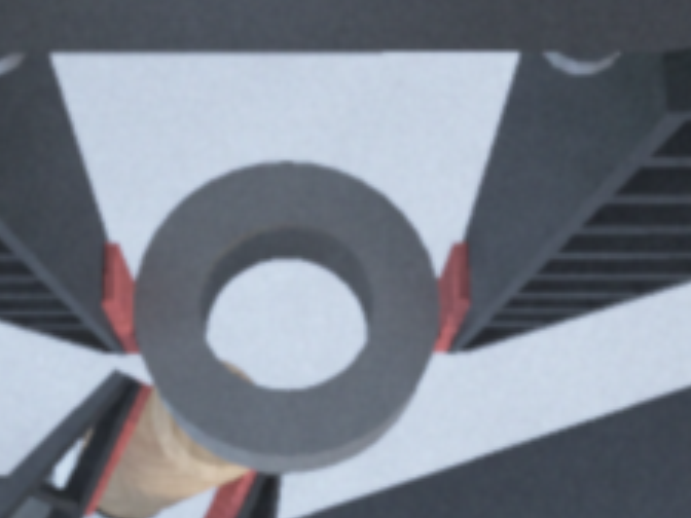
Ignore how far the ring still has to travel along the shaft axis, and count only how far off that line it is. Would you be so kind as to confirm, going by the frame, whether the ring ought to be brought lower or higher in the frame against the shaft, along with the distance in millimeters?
Lower, 7.4 mm

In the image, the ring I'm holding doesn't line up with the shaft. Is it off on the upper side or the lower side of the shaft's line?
upper

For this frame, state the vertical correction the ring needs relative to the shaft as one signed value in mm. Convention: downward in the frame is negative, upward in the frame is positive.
-7.4 mm

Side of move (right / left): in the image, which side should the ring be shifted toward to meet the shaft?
Left

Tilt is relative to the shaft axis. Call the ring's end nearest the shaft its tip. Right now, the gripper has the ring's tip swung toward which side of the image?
Right
